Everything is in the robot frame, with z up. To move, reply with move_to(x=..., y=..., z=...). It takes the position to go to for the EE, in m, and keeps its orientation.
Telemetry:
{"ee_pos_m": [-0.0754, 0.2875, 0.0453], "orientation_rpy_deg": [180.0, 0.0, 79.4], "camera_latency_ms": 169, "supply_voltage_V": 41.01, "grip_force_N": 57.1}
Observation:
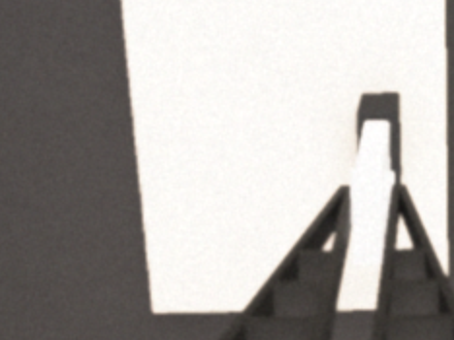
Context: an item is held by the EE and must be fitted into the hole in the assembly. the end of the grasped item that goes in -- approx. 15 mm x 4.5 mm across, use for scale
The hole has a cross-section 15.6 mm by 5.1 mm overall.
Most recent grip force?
57.1 N
